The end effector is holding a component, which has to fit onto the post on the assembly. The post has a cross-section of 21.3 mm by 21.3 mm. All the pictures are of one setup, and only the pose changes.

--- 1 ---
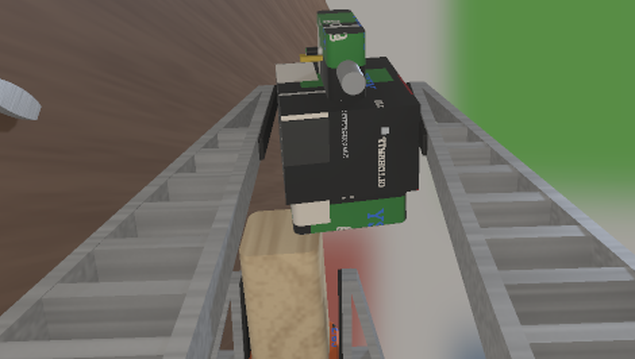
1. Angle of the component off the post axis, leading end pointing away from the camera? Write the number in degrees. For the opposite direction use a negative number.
3
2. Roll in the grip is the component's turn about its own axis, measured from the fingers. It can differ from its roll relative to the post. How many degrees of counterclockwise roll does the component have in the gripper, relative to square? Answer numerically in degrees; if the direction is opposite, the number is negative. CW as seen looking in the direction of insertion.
8
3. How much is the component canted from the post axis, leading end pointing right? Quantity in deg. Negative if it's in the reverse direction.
-2
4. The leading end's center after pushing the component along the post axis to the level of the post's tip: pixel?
[344, 219]

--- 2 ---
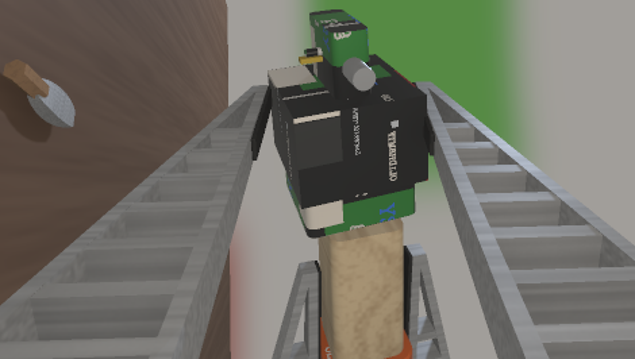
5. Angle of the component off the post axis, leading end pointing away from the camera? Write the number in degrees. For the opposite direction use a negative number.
1
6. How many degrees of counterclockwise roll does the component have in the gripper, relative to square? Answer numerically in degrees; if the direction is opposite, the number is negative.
17
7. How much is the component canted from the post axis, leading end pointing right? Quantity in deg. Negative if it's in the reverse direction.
2
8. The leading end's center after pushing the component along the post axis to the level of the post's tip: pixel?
[348, 216]
